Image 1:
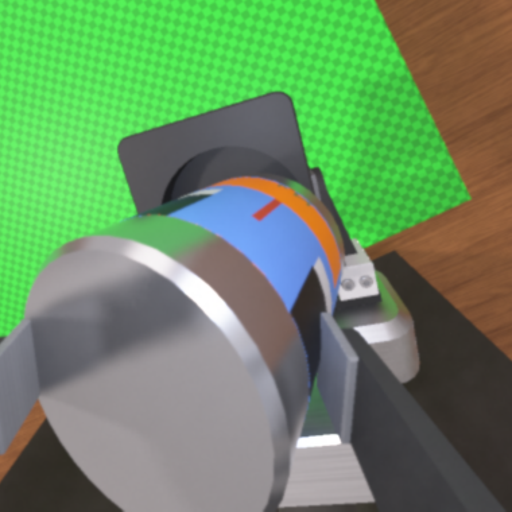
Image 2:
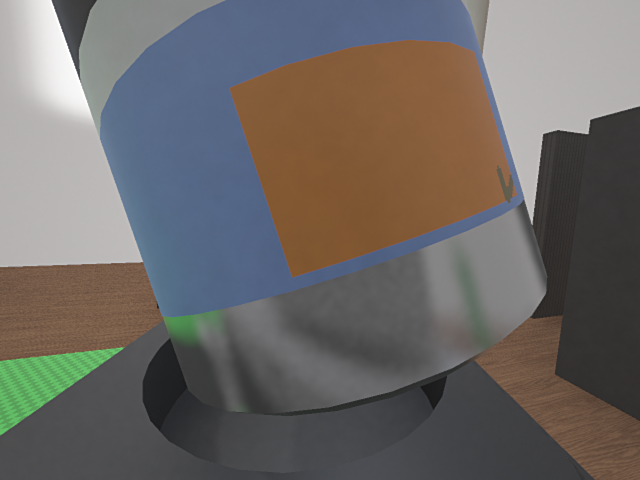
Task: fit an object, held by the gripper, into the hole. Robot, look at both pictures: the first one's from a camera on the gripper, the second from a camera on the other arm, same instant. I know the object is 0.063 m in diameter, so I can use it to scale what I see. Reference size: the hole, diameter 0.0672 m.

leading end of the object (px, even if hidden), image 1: (263, 248)
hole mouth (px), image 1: (232, 221)
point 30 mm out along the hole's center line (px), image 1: (224, 246)
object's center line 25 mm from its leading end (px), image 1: (239, 273)
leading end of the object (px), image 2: (351, 302)
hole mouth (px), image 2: (301, 335)
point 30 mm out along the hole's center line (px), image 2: (299, 219)
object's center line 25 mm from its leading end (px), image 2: (314, 189)
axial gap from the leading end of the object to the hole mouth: 12.6 mm
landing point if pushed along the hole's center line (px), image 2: (350, 358)
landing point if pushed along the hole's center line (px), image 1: (263, 237)
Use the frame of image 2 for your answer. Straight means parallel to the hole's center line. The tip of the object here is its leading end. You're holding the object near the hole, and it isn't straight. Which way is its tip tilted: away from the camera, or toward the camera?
toward
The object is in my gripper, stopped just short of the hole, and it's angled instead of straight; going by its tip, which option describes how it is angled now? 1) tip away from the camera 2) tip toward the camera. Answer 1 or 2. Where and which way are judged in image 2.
2
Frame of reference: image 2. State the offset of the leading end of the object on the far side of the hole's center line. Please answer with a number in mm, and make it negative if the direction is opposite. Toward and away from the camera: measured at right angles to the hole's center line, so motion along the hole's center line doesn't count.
-10.2
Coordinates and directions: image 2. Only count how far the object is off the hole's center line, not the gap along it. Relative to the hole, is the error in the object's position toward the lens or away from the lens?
Toward the lens
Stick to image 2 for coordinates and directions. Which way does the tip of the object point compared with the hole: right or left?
Right
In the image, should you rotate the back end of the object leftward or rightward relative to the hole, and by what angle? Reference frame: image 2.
Rightward, 18°
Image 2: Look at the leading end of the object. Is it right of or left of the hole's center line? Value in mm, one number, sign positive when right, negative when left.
+11.7
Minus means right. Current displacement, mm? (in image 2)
-11.7 mm
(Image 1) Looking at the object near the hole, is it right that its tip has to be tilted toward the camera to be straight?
No
